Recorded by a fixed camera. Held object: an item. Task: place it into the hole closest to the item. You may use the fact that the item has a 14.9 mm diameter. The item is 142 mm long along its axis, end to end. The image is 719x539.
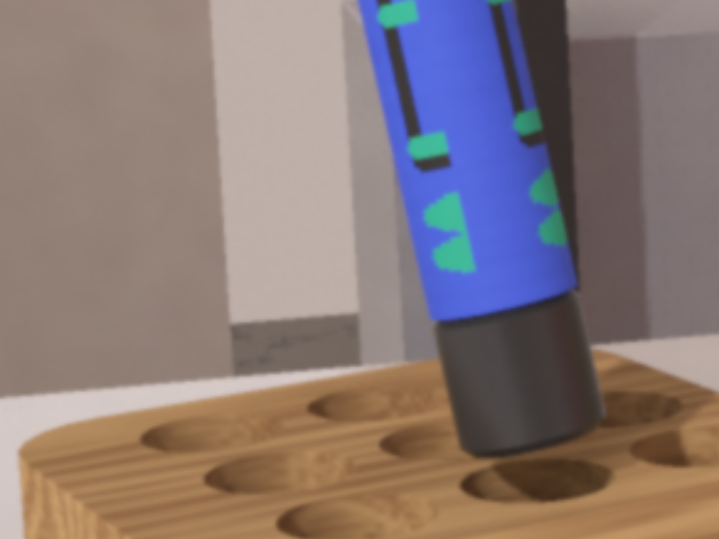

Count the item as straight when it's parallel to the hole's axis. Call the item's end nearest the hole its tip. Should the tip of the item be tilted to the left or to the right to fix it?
The tip should be tilted to the left.
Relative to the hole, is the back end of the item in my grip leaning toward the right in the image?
No
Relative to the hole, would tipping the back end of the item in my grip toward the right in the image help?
Yes
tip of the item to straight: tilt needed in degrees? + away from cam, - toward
+6°
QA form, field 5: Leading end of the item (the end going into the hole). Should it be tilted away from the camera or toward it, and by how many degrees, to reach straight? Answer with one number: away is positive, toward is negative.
6°
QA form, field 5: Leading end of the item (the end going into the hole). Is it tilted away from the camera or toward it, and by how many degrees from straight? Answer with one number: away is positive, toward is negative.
-6°
